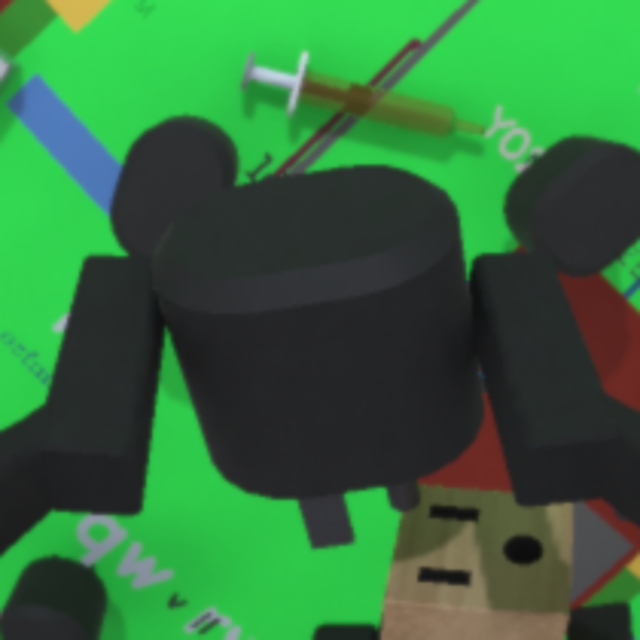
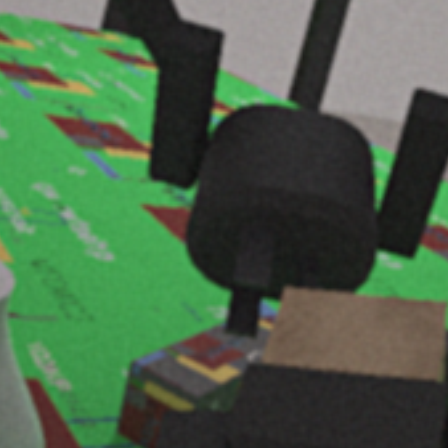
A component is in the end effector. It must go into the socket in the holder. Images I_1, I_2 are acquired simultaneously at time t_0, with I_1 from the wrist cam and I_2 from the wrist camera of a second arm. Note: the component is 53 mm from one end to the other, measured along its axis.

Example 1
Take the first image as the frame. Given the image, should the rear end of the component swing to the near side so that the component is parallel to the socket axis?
yes

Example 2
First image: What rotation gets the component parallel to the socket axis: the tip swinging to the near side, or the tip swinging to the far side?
far side

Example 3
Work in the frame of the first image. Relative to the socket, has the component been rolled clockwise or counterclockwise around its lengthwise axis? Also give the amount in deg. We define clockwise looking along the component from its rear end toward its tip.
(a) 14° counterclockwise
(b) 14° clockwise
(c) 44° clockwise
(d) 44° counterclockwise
a

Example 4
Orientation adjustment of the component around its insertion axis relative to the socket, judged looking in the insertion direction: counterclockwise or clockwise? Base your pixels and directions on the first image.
clockwise

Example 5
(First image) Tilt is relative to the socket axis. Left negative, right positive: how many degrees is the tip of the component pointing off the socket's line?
9°

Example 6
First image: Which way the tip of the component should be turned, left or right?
It should be turned to the left.

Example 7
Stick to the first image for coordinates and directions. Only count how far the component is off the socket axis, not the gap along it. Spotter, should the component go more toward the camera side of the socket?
Yes
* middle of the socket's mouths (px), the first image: (483, 547)
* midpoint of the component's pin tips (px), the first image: (366, 508)
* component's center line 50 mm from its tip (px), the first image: (304, 240)
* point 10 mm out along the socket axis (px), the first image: (489, 507)
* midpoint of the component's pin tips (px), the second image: (273, 315)
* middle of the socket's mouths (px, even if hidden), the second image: (367, 344)
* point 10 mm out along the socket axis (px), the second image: (376, 304)
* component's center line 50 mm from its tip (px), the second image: (290, 162)
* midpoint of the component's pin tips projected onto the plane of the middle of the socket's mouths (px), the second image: (266, 337)
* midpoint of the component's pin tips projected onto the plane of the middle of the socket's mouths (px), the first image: (365, 530)
